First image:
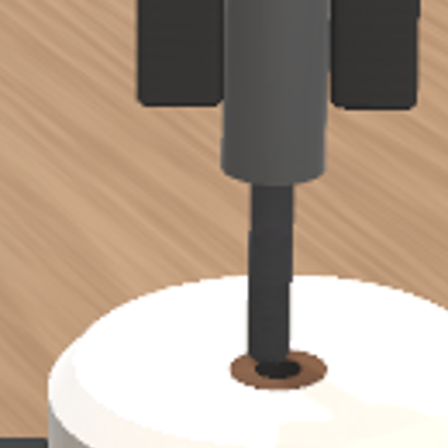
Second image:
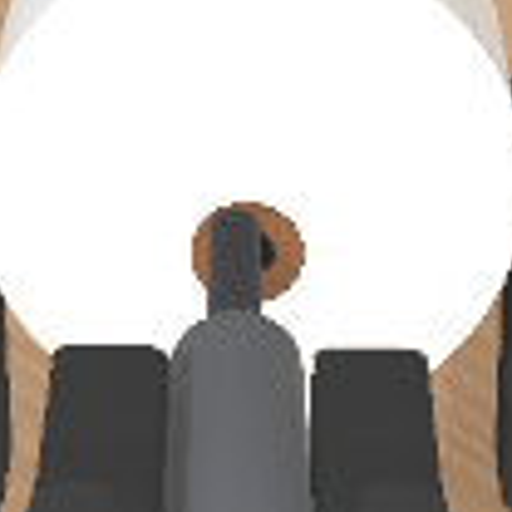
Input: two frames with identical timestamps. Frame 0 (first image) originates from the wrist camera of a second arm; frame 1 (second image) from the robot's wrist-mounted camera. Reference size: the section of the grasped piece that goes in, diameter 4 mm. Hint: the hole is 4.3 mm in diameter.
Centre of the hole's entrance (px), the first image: (278, 369)
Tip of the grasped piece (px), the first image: (267, 357)
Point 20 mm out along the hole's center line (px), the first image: (278, 153)
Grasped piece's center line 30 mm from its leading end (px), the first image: (276, 37)
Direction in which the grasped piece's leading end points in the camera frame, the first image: [-0.03, 0.99, 0.17]
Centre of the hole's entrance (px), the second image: (247, 253)
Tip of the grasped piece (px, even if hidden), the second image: (234, 229)
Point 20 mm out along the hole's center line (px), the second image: (242, 407)
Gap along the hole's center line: 0 mm
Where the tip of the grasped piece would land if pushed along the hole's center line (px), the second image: (234, 228)
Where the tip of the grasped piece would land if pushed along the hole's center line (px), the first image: (267, 359)
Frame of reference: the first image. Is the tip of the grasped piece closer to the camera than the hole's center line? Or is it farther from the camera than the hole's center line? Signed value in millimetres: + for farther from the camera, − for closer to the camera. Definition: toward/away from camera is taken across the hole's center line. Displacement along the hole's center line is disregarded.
2
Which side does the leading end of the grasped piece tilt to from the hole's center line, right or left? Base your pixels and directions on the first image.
Left
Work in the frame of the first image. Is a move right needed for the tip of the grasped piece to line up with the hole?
Yes
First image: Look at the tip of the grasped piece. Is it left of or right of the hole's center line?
Left
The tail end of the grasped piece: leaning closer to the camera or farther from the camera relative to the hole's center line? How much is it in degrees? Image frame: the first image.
Closer, 1°
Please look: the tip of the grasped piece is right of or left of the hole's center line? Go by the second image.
Left
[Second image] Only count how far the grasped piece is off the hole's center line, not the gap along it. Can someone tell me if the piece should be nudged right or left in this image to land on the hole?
It should be nudged right.
